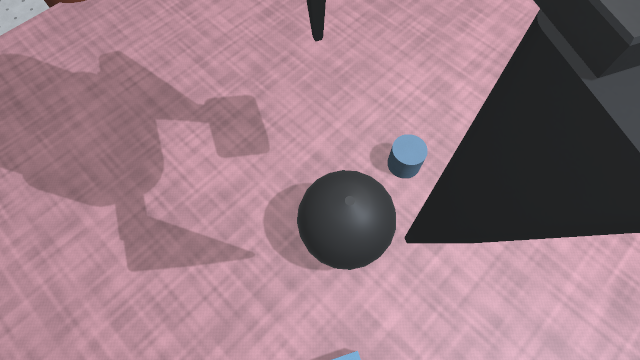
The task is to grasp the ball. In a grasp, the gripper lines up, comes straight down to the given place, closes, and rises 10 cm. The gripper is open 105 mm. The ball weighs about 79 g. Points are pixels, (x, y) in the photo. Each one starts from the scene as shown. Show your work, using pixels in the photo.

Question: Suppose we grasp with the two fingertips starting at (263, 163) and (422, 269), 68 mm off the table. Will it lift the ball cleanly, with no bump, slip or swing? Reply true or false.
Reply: Way in: clear.
Between the pads: nothing. They close 7 mm short of it.
Answer: false

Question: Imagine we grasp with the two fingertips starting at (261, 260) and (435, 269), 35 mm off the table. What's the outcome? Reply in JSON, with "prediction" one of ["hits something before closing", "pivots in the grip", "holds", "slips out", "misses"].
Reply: Way in: clear.
The fingers overlap it by 11 mm from their tips.
They meet a corner or a slope.
That's too steep for friction to hold.
Answer: {"prediction": "slips out"}
